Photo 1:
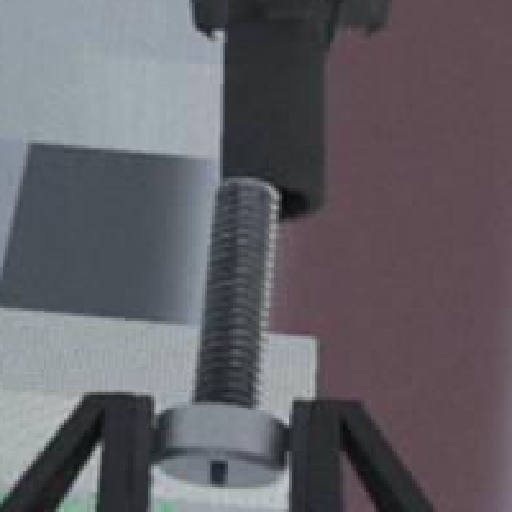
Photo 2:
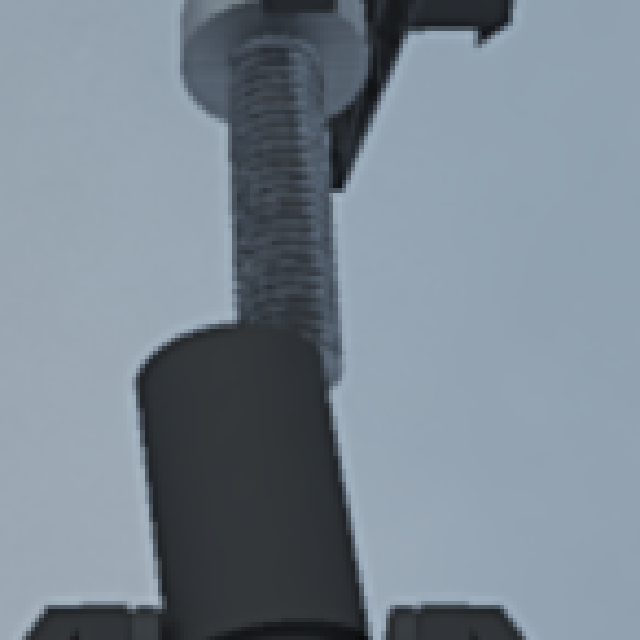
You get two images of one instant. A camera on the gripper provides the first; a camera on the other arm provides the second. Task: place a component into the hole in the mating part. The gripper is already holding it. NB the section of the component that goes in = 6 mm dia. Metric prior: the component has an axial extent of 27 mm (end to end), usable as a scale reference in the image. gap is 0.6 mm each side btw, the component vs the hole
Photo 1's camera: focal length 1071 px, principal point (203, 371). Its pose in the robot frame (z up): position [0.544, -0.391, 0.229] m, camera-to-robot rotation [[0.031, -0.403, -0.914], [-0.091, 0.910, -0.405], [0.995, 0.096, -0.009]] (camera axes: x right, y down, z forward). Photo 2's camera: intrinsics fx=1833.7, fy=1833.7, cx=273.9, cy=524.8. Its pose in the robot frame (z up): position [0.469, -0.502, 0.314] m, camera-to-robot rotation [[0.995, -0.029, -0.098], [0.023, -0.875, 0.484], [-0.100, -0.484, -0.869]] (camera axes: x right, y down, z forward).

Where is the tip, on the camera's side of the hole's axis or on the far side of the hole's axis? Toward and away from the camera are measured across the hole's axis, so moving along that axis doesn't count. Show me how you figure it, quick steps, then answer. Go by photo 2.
Photo 2: tip at (290, 376), hole at (228, 369)
Photo 1: tip at (247, 193), hole at (272, 203)
Let g be the gap along the axis, d the offset away from photo 2's camera, and s the offset to the right in photo 2
s ≈ 3.2 mm
In photo 2 it looks -0.8 mm out along the axis: 0.86 g - 0.51 d + 0.01 s = -0.8
In photo 1 it looks -2.3 mm across the axis (right is positive): -1.0 d + 0.05 s = -2.3
Solving: g = 0.5 mm, d = 2.5 mm
So: far side

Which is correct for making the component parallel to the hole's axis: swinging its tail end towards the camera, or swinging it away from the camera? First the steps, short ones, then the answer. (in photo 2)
Tip at (290, 376)
20 mm back along its center line: (276, 100)
If it were straight, that would be at (243, 86)
The difference has a component of 16.6 px away from the camera
At about 10.84 px/mm, that's 16.6 / 10.84 = 1.5 mm
Its tail end leans asin(1.5 / 20) = 4° that way, so its tip points towards the camera
So: towards

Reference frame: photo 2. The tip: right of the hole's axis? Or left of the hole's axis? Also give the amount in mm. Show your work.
Tip at (290, 376), hole at (228, 369)
Gap along the axis ≈ 0.5 mm
Pushed straight in, it lands at (291, 383)
Its miss has a component of 60.0 px right
Scale that way ≈ 18.63 px/mm
Offset = 60.0 / 18.63 = 3.2 mm
So: right, 3.2 mm

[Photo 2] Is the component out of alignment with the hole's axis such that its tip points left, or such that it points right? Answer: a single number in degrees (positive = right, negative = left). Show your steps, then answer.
Tip at (290, 376)
20 mm back along its center line: (276, 100)
If it were straight, that would be at (243, 86)
The difference has a component of 30.2 px right
At about 16.81 px/mm, that's 30.2 / 16.81 = 1.8 mm
Its tail end leans asin(1.8 / 20) = 5° that way, so its tip points left
So: -5
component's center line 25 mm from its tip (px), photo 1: (220, 452)
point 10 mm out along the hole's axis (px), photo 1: (271, 302)
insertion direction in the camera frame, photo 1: [0.03, -0.96, 0.26]
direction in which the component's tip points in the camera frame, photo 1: [0.10, -0.93, 0.35]
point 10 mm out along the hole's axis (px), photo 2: (206, 215)
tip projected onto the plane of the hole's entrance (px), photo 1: (247, 188)

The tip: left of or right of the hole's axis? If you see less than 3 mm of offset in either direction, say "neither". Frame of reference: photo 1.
neither
